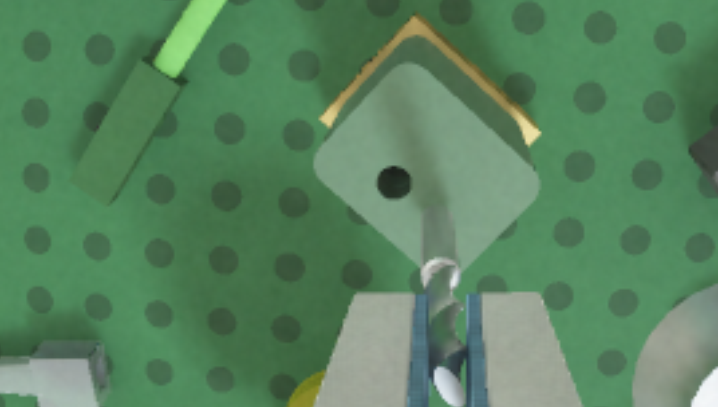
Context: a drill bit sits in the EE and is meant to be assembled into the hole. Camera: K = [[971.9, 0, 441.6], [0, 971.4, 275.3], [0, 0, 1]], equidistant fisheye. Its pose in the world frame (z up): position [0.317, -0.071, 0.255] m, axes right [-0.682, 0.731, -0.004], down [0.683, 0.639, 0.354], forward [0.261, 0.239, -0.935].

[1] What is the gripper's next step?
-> Shift the drill bit 0.008 m left and 0.005 m closer to the camera. Then guide it straight in.

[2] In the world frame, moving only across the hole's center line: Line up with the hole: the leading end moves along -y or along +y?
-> -y

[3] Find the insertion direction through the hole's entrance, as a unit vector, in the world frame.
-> [0.00, 0.00, -1.00]
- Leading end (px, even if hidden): (436, 219)
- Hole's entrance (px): (394, 183)
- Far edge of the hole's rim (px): (392, 200)
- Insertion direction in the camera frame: [0.00, -0.35, 0.94]
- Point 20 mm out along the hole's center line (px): (387, 218)
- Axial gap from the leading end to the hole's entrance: 0.003 m
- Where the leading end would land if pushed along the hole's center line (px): (436, 214)
